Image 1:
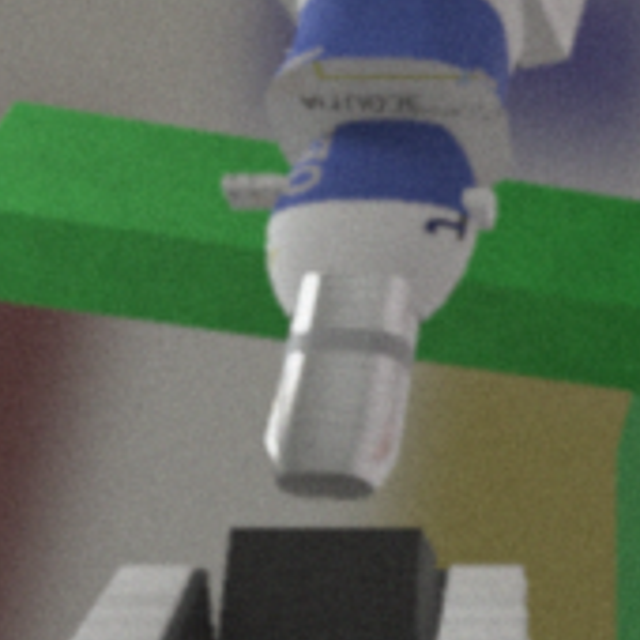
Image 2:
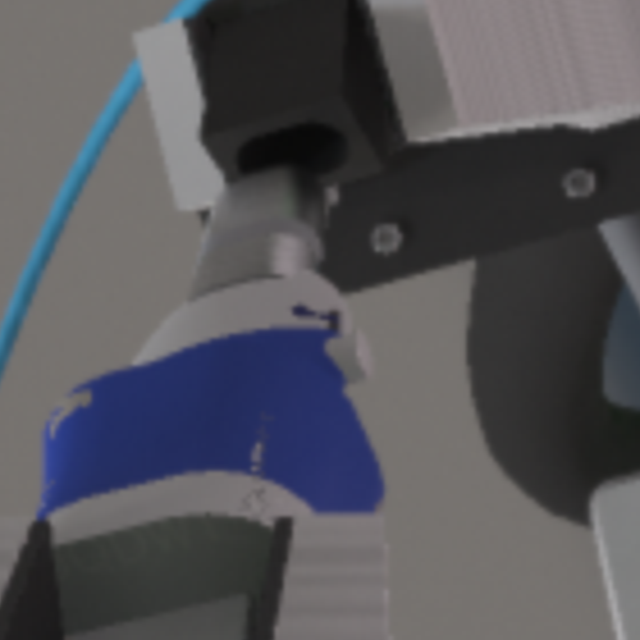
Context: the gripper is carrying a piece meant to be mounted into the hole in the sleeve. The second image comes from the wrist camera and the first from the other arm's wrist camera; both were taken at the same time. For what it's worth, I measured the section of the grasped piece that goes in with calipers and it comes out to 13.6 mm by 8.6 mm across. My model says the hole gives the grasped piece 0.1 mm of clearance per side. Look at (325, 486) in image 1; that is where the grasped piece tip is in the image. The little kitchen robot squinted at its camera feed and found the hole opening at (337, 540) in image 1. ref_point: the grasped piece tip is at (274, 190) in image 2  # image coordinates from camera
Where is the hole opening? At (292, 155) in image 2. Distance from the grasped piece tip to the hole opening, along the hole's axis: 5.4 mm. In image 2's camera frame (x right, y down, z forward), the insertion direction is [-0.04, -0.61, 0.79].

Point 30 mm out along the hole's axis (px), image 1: (362, 255)
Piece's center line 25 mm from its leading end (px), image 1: (364, 275)
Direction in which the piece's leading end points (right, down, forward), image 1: [-0.05, 0.77, -0.64]
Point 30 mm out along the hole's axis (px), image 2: (273, 359)
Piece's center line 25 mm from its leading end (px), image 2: (245, 327)
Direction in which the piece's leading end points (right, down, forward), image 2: [-0.01, -0.43, 0.90]
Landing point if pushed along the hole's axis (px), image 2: (277, 157)
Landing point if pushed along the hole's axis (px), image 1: (320, 541)

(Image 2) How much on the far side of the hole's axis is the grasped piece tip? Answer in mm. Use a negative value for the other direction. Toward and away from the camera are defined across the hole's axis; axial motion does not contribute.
+0.5

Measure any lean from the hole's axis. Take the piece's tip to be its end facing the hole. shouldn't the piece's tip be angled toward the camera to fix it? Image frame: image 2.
yes

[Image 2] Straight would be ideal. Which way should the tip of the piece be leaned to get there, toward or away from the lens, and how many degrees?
Toward the lens, 11.6°

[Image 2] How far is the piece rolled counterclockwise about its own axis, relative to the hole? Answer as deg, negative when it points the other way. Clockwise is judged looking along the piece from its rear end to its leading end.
-3.3

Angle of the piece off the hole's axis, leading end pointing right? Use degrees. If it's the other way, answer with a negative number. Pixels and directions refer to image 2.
+3.3

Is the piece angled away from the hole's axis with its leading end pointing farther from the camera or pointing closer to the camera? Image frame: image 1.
Closer

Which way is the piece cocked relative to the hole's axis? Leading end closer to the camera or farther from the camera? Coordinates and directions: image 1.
Closer
